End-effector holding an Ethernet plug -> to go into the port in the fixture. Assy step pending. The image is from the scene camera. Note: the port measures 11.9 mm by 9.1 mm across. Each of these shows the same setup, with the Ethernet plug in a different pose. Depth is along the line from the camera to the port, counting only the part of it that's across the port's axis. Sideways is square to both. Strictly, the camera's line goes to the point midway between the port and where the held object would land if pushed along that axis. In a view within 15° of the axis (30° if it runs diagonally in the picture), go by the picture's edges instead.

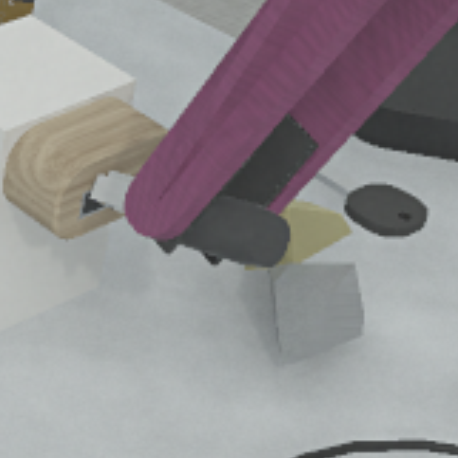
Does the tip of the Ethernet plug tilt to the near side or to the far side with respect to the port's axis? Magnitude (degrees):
11° to the far side
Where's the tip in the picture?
(107, 192)
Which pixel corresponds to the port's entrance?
(99, 198)

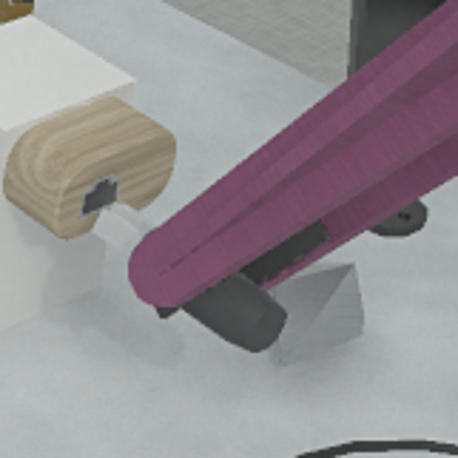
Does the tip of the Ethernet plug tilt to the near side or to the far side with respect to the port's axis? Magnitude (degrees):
0°
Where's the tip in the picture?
(109, 221)
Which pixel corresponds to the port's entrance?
(99, 198)

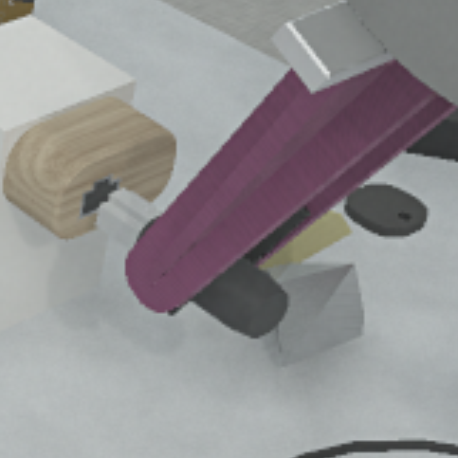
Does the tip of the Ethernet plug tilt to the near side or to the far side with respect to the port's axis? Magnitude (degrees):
0°
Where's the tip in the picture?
(113, 207)
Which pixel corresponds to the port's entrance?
(99, 198)

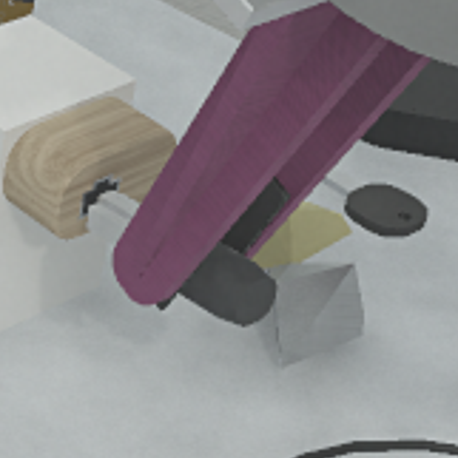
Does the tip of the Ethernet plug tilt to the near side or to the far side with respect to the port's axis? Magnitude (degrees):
6° to the far side
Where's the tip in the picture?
(104, 210)
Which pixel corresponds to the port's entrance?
(99, 198)

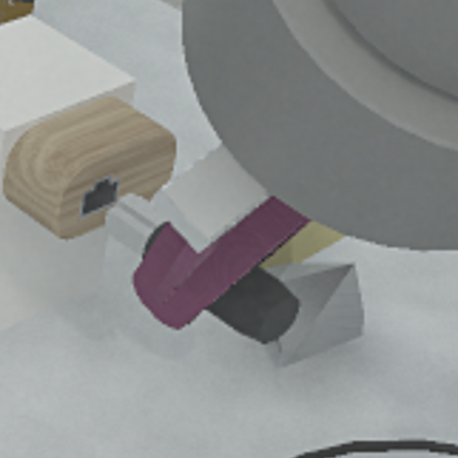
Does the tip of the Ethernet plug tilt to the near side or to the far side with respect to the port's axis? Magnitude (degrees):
0°
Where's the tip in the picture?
(120, 212)
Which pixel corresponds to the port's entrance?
(99, 198)

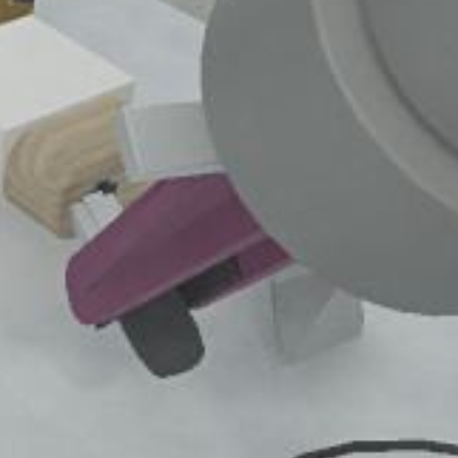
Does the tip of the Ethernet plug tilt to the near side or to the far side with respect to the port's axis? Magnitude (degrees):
8° to the far side
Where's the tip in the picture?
(91, 207)
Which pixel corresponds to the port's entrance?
(99, 198)
